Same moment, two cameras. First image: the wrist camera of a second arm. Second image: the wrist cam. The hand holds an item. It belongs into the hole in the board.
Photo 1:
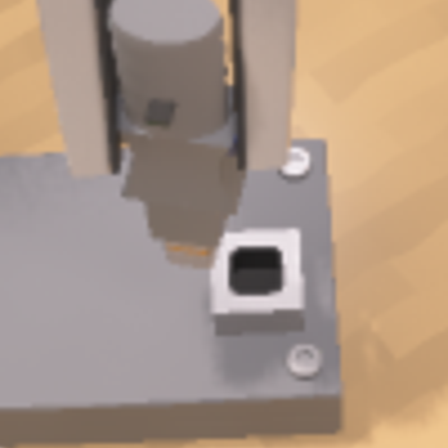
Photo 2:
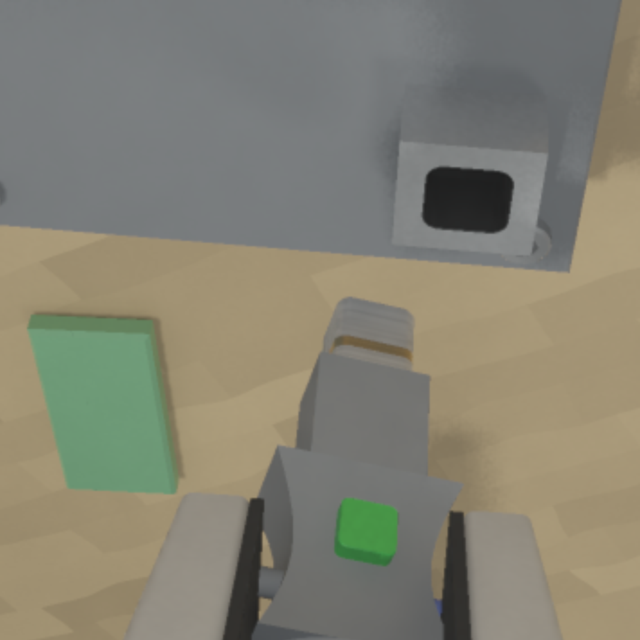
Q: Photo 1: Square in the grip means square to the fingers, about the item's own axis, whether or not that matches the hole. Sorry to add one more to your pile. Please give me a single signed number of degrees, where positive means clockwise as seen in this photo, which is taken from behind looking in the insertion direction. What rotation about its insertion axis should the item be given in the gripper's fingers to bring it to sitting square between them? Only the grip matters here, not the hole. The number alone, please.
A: -13
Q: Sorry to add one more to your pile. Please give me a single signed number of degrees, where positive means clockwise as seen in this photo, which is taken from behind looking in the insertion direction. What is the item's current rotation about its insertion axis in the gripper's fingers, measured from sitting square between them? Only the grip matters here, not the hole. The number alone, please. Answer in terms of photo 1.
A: 13
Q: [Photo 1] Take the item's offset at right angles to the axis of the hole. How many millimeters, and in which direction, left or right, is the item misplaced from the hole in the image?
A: 8 mm, left
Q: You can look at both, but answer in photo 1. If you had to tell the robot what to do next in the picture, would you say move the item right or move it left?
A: I'd say move it right.
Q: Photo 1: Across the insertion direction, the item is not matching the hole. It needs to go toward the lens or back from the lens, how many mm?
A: Back from the lens, 2 mm.
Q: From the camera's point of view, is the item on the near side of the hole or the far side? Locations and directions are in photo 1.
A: The near side.
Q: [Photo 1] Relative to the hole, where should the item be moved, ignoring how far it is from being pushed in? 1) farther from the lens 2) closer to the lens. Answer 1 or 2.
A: 1
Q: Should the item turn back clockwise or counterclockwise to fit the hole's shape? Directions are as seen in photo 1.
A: counterclockwise
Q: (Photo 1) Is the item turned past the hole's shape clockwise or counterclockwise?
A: clockwise
